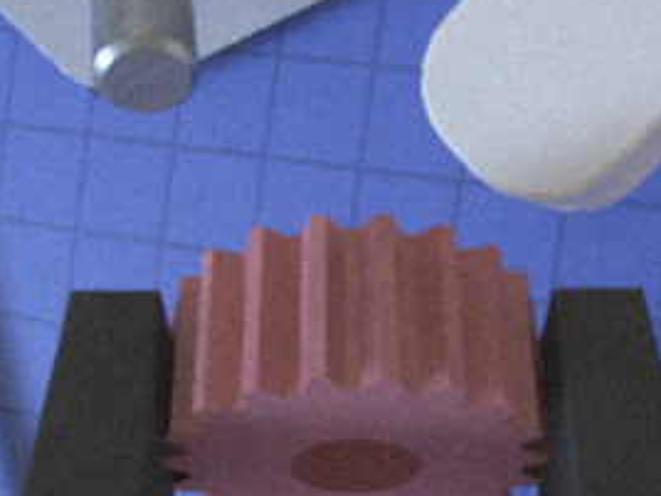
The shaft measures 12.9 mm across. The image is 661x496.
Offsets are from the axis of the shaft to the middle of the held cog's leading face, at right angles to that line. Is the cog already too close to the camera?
No
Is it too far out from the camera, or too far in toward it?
Too far out from the camera, 4 mm.
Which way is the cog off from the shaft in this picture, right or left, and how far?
Right, 20 mm
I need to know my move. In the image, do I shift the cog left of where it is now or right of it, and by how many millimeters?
Left of it, 20 mm
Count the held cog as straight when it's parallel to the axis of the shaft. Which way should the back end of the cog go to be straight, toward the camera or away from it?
Toward the camera, by 4°.
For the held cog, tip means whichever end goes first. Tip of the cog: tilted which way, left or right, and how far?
8° to the right
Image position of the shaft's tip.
(146, 81)
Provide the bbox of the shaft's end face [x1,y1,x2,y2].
[101, 48, 191, 113]
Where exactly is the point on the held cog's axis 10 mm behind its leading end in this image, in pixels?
(354, 400)
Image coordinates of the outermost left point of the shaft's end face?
(101, 86)
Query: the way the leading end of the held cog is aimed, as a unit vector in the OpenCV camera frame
[-0.01, -0.84, 0.54]
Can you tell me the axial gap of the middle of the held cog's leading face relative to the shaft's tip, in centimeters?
3.5
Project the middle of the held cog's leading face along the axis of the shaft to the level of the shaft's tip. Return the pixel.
(314, 88)
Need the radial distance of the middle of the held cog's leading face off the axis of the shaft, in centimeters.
2.1
